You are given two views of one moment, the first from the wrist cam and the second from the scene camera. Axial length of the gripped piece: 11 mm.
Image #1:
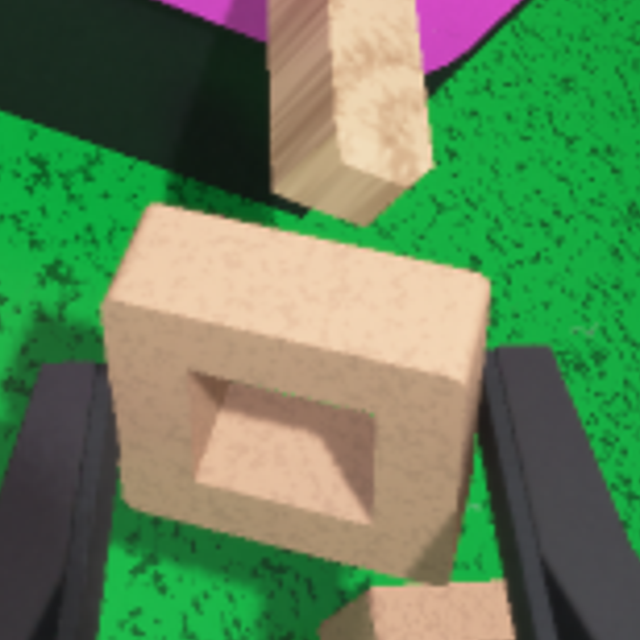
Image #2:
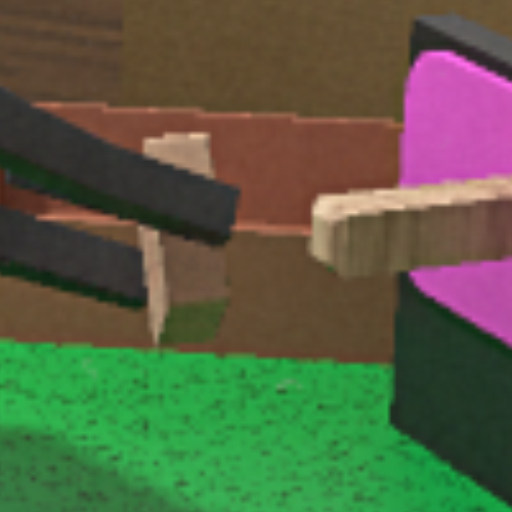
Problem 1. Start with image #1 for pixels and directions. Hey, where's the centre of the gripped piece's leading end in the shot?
[314, 346]
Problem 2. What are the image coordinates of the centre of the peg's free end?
[353, 195]
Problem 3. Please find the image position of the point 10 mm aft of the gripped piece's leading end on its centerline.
[283, 442]
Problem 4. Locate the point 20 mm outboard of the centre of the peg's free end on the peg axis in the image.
[365, 378]
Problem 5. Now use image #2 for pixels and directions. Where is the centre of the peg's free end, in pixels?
[321, 238]
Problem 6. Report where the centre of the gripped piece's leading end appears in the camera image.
[211, 238]
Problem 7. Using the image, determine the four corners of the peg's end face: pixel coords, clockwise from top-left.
[312, 211], [332, 223], [330, 265], [310, 253]
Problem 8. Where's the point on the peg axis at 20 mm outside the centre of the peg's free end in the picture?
[218, 250]
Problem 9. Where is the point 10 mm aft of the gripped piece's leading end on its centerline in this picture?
[154, 244]
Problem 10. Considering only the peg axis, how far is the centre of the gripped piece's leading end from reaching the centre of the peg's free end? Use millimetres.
18.7 mm
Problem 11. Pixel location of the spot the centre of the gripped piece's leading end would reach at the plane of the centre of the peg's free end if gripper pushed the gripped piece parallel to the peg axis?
[306, 227]
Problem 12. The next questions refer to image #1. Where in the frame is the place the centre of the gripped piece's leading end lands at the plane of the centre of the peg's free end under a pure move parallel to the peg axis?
[307, 175]
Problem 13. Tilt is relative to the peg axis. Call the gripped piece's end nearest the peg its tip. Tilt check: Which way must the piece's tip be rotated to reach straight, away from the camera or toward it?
The tip must be rotated 5.8° toward the camera.
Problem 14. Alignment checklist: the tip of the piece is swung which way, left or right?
right
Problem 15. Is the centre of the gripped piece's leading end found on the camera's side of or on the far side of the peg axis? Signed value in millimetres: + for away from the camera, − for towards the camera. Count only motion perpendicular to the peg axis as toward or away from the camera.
-3.6
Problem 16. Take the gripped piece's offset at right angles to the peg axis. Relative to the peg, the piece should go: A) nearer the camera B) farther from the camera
B
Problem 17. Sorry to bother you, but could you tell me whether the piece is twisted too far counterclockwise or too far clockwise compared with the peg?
Counterclockwise
